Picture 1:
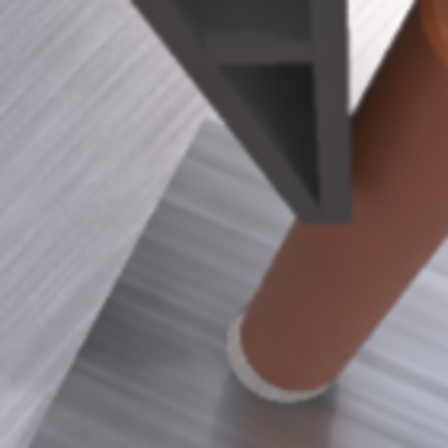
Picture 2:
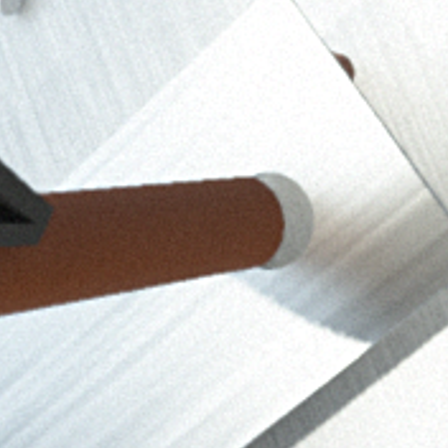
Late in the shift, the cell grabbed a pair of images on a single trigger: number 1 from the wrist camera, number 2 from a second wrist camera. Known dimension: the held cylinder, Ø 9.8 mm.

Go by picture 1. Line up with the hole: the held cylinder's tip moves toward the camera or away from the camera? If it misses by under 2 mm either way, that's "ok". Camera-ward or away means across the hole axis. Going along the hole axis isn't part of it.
ok

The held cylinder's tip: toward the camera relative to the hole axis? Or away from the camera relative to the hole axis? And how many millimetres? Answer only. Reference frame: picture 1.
toward, 0.6 mm

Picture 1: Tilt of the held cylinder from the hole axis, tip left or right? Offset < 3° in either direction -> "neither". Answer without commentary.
left

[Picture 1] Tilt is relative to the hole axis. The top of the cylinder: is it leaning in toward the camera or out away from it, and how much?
In toward the camera, 3.5 degrees

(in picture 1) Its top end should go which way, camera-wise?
Away from the camera.
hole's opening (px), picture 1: x=286, y=345
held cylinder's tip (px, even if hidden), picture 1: x=295, y=338
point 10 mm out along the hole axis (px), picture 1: x=294, y=300
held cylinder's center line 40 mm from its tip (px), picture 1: x=411, y=161
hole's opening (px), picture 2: x=269, y=220
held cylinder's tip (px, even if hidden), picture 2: x=247, y=222
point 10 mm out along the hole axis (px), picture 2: x=226, y=221
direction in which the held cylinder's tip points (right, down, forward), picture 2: [0.47, -0.12, 0.88]
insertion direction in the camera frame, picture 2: [0.35, -0.05, 0.93]
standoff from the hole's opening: 3.4 mm
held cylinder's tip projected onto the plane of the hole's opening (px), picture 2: x=261, y=221
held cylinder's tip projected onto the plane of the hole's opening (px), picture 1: x=292, y=353

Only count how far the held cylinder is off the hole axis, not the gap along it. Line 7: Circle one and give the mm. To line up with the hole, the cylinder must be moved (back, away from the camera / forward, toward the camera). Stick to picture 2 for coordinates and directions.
Forward, toward the camera, 0.9 mm
